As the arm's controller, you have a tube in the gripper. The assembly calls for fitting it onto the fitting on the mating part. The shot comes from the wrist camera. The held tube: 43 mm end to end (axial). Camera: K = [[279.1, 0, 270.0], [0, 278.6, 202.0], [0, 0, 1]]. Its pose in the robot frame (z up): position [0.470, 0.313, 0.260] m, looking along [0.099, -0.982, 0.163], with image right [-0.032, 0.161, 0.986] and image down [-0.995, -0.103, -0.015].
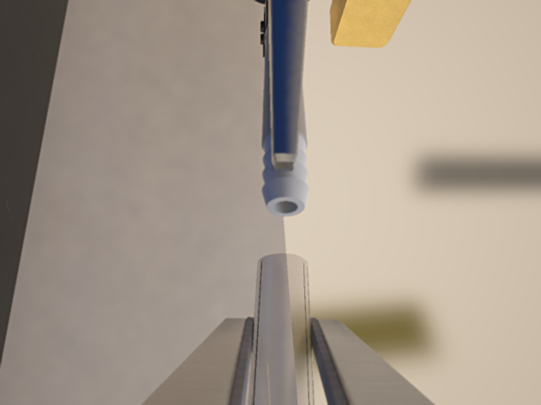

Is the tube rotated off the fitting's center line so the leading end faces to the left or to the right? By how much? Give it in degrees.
1.1 degrees right
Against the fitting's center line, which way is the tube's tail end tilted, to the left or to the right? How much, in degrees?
1.1 degrees left
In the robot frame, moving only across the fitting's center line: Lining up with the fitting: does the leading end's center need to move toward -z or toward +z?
-z
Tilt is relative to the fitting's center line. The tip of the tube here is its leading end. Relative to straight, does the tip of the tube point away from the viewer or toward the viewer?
away
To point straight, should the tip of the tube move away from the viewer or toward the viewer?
toward
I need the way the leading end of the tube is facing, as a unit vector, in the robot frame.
[0.86, -0.50, 0.14]
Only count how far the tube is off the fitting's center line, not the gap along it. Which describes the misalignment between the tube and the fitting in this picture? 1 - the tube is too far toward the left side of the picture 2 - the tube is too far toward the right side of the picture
1
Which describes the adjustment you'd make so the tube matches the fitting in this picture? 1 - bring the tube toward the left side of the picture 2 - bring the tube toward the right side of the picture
2
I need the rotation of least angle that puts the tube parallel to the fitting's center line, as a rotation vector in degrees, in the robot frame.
[0, 2, 5]
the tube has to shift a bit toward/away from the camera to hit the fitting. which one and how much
toward, 24.0 mm
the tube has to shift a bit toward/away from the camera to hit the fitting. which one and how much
toward, 24.0 mm
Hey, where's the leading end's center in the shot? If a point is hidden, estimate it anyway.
(282, 264)
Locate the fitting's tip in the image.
(285, 207)
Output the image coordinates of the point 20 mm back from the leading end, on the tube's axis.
(282, 323)
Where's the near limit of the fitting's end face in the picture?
(285, 197)
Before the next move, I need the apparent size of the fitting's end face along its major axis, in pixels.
38
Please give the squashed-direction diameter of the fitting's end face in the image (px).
19
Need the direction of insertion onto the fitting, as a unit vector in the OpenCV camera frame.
[0.01, -0.85, 0.52]
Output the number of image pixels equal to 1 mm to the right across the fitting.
3.3
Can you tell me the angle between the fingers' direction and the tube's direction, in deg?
51.1
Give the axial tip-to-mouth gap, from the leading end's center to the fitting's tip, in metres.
0.0095
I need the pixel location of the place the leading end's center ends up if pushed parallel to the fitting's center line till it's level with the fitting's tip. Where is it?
(282, 239)
